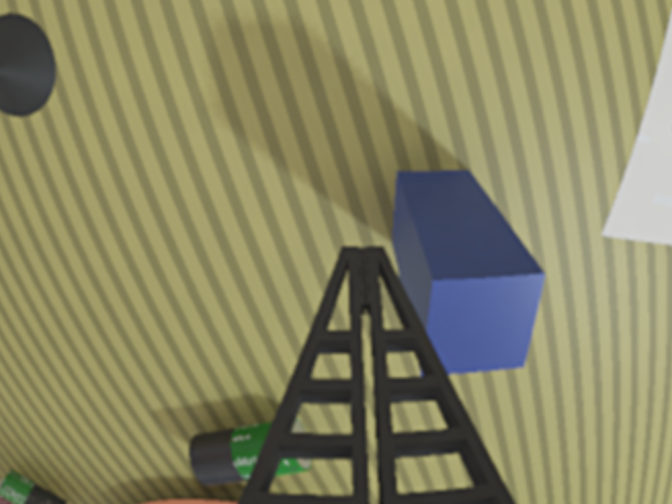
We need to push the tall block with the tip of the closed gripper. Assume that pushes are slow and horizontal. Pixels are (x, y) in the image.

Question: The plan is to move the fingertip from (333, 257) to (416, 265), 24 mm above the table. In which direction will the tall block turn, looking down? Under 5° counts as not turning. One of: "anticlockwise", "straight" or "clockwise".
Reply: anticlockwise
